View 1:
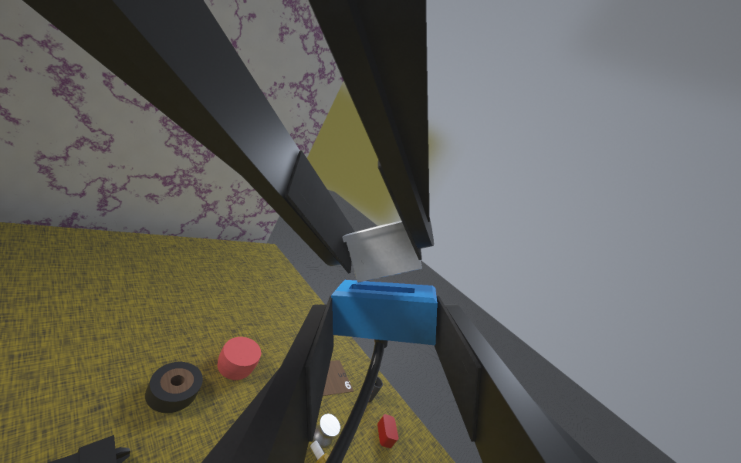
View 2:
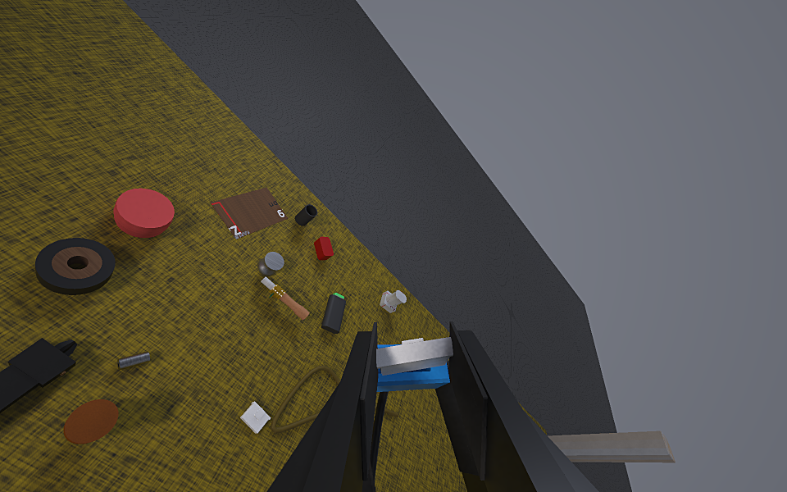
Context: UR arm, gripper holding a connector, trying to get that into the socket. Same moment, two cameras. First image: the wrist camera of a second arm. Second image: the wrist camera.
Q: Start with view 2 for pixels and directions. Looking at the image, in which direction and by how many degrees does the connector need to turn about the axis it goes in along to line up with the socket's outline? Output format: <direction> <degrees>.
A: clockwise 4
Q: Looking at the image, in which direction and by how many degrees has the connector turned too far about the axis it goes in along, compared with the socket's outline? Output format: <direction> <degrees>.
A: counterclockwise 4
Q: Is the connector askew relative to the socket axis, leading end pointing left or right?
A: right
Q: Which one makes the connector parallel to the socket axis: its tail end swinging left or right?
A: right
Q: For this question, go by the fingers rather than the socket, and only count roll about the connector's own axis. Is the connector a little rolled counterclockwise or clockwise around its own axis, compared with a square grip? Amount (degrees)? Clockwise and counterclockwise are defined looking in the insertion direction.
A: counterclockwise, 8 degrees
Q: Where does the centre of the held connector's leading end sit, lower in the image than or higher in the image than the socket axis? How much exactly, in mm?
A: 0 mm
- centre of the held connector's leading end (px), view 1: (389, 274)
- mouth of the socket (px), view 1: (381, 288)
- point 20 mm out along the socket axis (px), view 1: (382, 233)
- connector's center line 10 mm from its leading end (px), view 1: (382, 246)
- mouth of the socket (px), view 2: (400, 365)
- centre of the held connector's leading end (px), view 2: (412, 363)
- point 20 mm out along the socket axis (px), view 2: (417, 351)
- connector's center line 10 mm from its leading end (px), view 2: (413, 356)
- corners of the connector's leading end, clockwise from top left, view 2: (380, 361), (442, 350), (445, 365), (382, 375)
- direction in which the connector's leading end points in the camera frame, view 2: [0.02, 0.54, 0.84]
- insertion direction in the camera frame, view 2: [-0.24, 0.54, 0.80]
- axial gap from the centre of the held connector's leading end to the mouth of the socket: 6 mm
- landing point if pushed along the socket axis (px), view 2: (408, 366)
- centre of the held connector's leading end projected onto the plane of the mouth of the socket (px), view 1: (389, 289)
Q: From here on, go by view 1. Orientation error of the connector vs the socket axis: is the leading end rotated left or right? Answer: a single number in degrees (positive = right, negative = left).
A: 15
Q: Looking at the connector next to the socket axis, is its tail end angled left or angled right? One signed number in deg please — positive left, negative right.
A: 15
